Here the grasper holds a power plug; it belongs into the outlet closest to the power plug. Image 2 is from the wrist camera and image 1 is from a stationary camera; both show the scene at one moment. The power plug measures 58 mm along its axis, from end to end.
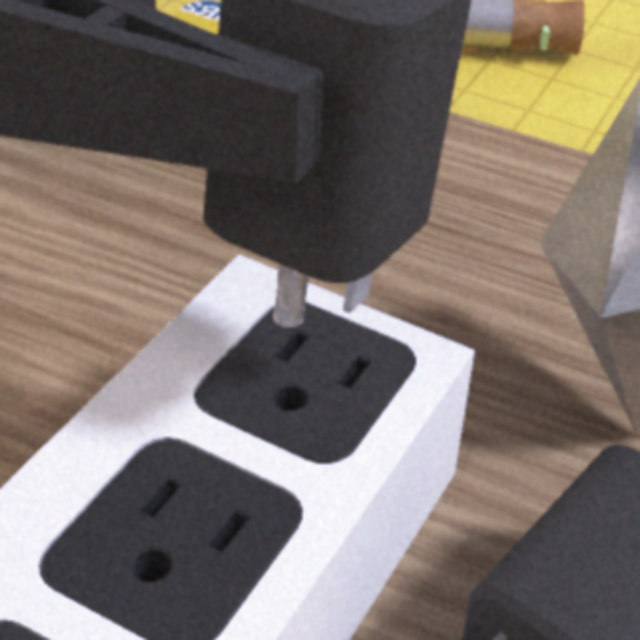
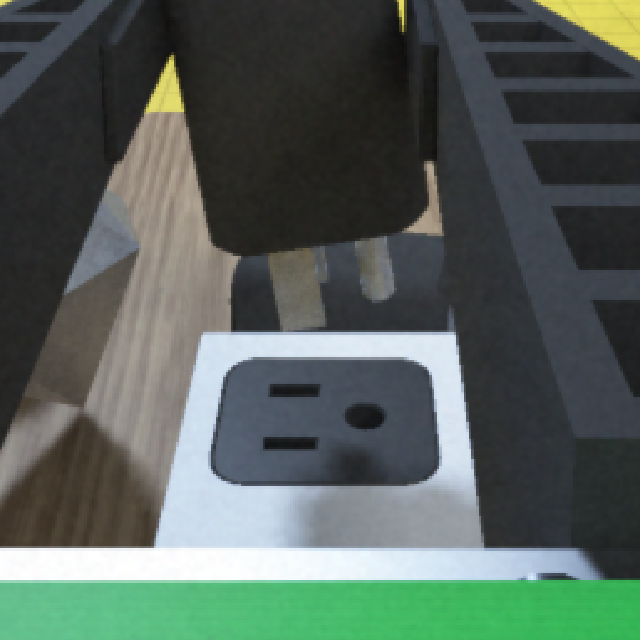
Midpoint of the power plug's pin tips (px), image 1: (306, 304)
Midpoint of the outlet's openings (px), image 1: (307, 376)
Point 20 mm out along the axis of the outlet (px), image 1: (310, 291)
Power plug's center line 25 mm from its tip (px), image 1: (325, 170)
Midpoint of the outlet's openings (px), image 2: (326, 416)
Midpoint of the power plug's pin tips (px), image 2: (340, 300)
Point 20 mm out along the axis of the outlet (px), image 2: (325, 295)
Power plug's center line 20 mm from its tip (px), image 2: (317, 176)
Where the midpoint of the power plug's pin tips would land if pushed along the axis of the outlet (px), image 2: (341, 413)
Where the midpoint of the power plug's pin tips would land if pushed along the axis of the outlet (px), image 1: (303, 385)
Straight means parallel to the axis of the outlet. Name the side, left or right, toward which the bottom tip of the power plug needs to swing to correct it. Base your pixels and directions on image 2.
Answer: left
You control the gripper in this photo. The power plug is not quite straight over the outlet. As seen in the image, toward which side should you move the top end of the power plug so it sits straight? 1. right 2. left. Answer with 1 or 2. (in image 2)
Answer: 1
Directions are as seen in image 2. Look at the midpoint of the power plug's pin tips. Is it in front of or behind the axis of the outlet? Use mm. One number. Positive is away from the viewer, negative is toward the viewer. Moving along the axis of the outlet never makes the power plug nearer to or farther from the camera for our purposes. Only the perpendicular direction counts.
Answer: +0.5
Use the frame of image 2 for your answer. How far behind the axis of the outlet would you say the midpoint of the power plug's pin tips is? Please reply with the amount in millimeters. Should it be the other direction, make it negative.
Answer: +0.5
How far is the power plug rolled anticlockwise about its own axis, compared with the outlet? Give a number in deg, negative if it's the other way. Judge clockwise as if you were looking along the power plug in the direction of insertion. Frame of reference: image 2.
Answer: -1
